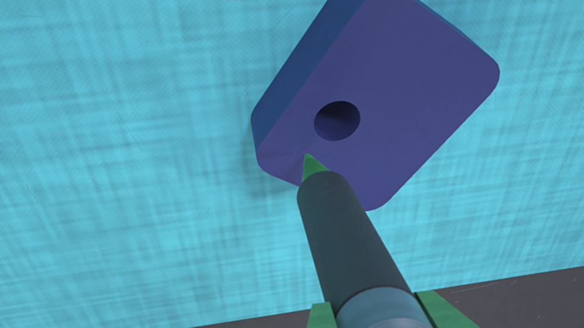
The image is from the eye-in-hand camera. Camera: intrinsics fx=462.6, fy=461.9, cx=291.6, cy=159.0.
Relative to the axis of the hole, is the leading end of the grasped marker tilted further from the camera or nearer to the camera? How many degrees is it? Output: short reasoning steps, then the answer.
Leading end at (307, 155)
50 mm back along its center line: (332, 216)
If it were straight, that would be at (338, 259)
The difference has a component of 35.4 px nearer to the camera
At about 2.39 px/mm, that's 35.4 / 2.39 = 14.8 mm
Its rear end leans asin(14.8 / 50) = 17° that way, so its leading end points further from the camera
=> 17 degrees further

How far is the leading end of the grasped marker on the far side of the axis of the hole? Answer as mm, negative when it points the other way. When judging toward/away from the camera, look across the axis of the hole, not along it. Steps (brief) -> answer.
Leading end at (307, 155), hole at (337, 121)
Gap along the axis ≈ 3.1 mm
Pushed straight in, it lands at (305, 150)
Its miss has a component of 16.4 px further from the camera
Scale that way ≈ 2.16 px/mm
Offset = 16.4 / 2.16 = 7.6 mm
=> +7.6

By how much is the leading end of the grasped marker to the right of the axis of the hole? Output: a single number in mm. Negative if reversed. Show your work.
Leading end at (307, 155), hole at (337, 121)
Gap along the axis ≈ 3.1 mm
Pushed straight in, it lands at (305, 150)
Its miss has a component of 39.6 px to the left
Scale that way ≈ 2.71 px/mm
Offset = 39.6 / 2.71 = 14.6 mm
=> -14.6
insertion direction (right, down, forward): [-0.15, -0.60, 0.78]
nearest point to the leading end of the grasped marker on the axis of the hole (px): (339, 126)
